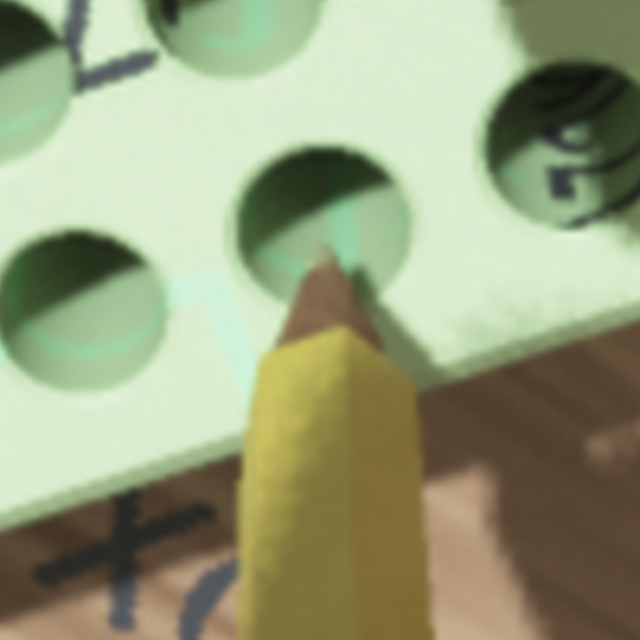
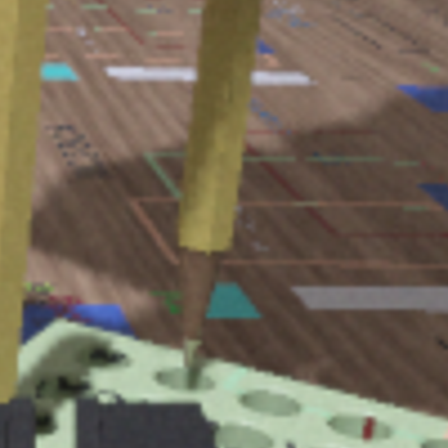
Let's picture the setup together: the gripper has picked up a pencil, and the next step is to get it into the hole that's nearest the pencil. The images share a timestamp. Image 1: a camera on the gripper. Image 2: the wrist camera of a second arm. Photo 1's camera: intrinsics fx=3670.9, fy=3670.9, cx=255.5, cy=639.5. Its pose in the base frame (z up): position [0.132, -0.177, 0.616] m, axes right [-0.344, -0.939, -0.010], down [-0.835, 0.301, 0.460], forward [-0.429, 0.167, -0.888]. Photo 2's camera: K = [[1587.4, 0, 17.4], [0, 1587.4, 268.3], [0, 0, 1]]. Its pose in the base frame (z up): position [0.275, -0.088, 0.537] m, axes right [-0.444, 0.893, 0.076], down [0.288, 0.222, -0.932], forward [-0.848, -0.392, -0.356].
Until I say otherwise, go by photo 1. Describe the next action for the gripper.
It's lined up and straight, so push it straight in.

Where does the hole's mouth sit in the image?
[324, 234]

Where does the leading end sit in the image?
[325, 250]

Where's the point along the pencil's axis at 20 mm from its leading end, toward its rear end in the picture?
[328, 410]

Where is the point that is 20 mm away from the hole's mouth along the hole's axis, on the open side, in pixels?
[327, 391]

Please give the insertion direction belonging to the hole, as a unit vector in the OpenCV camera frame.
[0.01, -0.46, 0.89]

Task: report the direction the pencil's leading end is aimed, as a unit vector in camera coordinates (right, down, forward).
[0.01, -0.46, 0.89]

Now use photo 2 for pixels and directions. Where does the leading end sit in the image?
[187, 367]

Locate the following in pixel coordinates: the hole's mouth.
[185, 377]

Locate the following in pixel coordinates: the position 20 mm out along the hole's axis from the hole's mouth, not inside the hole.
[200, 252]

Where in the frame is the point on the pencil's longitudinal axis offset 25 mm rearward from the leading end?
[207, 209]

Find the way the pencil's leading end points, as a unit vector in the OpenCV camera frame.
[-0.08, 0.93, 0.35]

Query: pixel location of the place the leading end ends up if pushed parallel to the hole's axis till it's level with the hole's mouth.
[186, 377]

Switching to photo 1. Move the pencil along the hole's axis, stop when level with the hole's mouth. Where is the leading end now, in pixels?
[325, 239]
